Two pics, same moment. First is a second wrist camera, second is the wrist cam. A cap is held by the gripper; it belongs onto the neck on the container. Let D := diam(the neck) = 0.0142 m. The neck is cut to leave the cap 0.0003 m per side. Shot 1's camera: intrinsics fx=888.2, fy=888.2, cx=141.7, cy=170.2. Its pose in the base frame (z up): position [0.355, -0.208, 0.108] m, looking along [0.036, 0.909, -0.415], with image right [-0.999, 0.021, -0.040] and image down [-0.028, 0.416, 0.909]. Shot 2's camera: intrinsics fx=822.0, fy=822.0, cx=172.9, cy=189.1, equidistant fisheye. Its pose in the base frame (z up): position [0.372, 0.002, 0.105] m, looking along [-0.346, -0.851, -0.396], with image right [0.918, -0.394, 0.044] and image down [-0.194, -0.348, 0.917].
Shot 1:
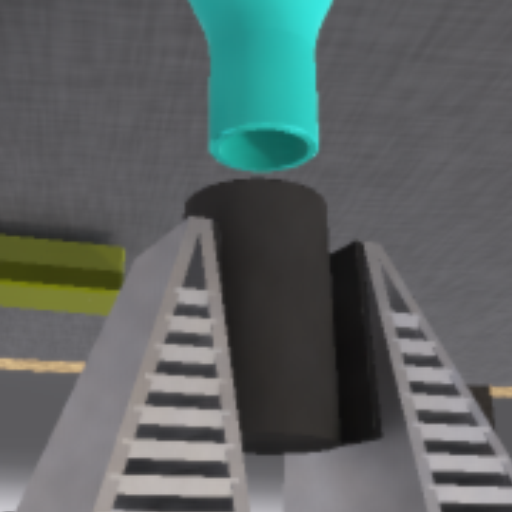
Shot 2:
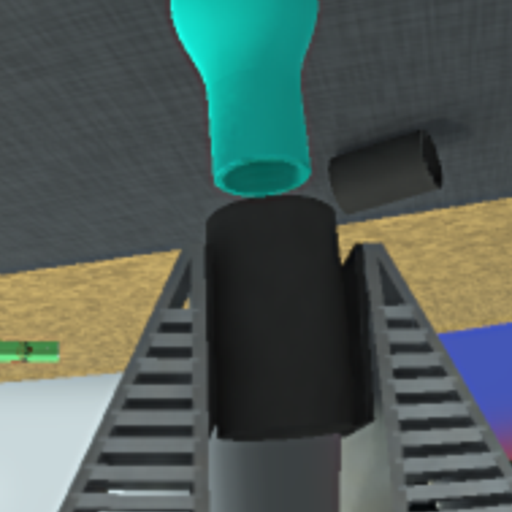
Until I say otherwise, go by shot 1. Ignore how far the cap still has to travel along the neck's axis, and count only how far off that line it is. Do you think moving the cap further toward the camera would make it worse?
No
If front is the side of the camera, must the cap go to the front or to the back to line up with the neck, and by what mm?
To the front, 1.7 mm.
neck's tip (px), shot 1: [263, 150]
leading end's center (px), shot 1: [254, 206]
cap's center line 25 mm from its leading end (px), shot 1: [259, 403]
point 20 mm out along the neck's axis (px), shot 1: [266, 298]
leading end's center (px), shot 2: [270, 219]
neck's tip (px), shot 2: [262, 178]
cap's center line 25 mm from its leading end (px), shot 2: [284, 398]
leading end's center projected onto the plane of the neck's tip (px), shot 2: [266, 171]
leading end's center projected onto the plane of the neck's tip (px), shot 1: [254, 155]
